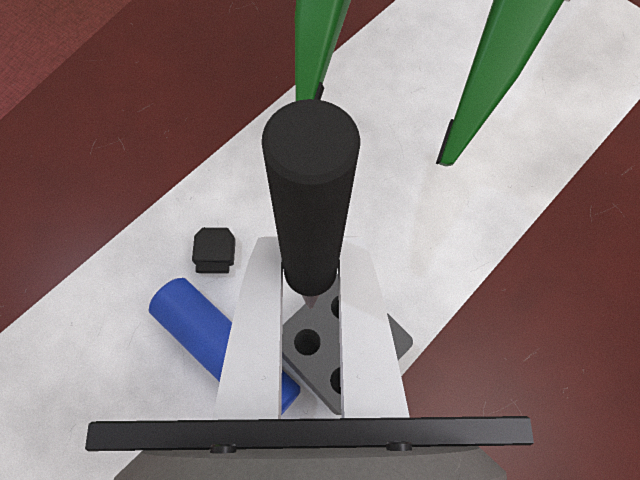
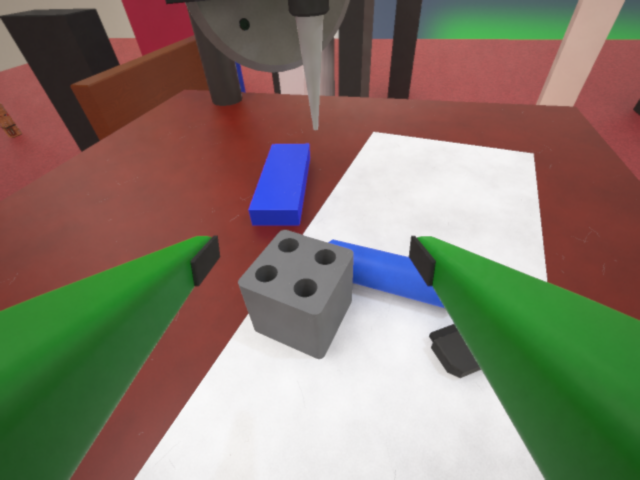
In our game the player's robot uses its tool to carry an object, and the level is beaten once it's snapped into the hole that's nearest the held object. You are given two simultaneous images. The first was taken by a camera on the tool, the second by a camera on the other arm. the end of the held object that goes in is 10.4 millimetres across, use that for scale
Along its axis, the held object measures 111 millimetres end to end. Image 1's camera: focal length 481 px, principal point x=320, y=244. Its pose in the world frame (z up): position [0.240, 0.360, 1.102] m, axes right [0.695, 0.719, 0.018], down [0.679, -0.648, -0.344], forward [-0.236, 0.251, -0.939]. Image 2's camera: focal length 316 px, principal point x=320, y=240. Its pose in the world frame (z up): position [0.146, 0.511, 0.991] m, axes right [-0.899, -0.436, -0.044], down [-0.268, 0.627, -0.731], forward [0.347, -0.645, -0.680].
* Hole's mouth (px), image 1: x=307, y=342
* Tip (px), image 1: x=310, y=306
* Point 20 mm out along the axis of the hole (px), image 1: x=307, y=335
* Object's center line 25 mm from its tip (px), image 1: x=310, y=288
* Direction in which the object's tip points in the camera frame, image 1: [-0.02, 0.34, 0.94]
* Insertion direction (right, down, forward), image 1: [-0.02, 0.34, 0.94]
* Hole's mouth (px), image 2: x=325, y=256
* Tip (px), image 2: x=315, y=129
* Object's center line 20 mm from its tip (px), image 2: x=313, y=82
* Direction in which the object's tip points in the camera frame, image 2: [0.05, 0.73, 0.68]
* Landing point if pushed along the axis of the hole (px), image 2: x=322, y=257
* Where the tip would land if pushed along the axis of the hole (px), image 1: x=310, y=342
